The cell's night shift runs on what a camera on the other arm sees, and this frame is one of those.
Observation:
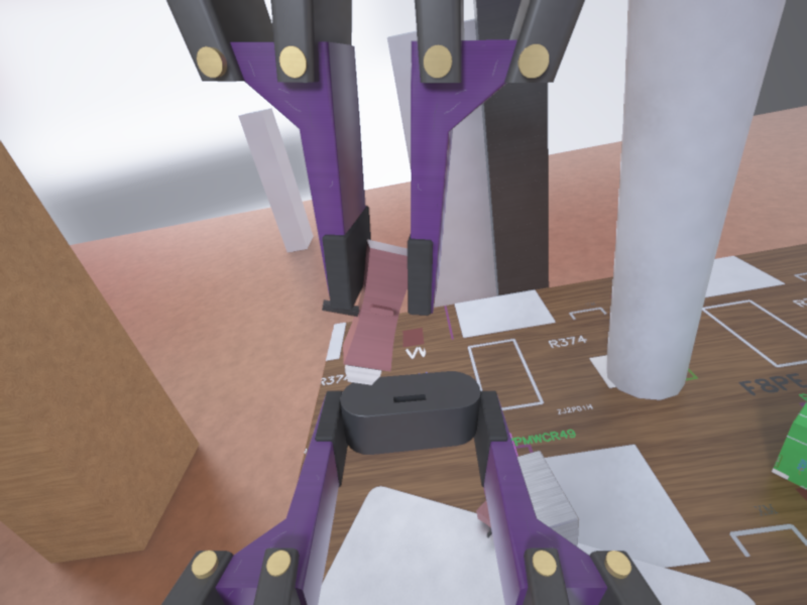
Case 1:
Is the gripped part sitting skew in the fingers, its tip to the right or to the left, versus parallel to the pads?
Left

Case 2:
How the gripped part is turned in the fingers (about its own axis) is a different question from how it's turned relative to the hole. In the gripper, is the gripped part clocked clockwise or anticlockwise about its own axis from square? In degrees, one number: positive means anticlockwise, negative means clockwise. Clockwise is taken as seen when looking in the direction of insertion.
17.9

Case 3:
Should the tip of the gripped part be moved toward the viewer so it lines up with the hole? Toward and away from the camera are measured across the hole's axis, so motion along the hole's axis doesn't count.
No

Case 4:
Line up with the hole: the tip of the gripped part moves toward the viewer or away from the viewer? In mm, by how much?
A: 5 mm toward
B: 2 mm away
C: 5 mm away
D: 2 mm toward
C

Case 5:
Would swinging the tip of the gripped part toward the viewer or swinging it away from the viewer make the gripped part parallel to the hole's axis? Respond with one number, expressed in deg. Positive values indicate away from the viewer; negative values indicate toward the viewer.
12.6

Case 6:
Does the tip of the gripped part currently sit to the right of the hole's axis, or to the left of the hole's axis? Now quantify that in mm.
Left, 14 mm

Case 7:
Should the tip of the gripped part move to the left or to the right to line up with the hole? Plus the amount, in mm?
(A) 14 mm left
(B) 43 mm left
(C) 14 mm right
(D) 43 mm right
C

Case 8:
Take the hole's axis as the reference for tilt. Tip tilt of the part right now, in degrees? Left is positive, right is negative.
+15.9°
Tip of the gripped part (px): [360, 381]
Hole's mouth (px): [409, 398]
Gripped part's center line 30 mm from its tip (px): [385, 277]
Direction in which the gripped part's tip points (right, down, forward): [-0.25, 0.94, 0.25]
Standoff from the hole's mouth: 12 mm
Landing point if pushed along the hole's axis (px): [362, 413]
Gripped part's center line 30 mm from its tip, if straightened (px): [351, 283]
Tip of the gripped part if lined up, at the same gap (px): [409, 367]
